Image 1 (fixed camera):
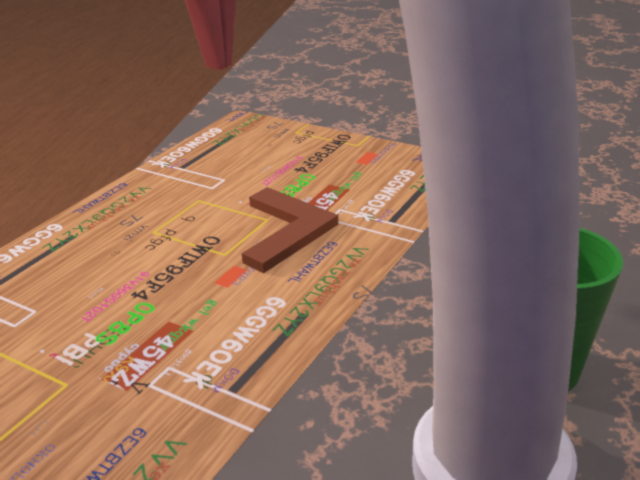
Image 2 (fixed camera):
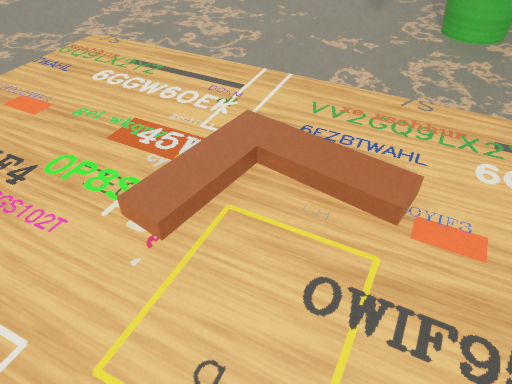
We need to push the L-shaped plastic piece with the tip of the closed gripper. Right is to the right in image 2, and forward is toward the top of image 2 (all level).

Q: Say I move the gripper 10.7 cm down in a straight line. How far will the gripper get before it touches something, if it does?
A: All the way
